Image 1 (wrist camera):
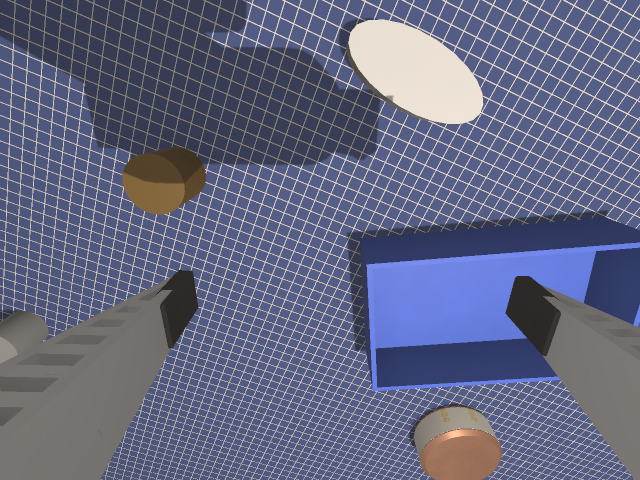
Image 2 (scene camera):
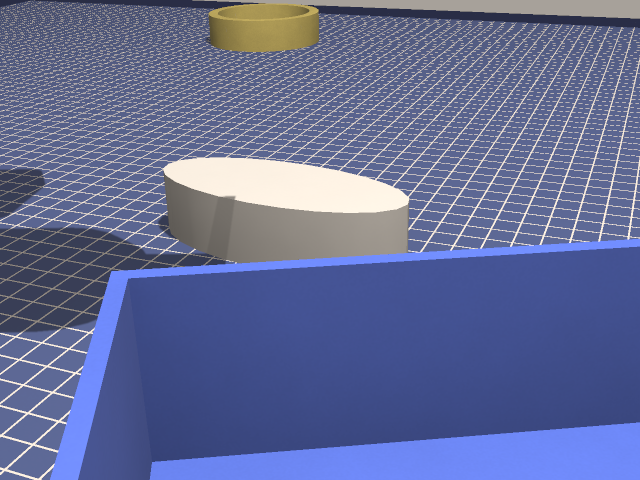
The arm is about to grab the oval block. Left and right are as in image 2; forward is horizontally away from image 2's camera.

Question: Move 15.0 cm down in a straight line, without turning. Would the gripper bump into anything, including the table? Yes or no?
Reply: No
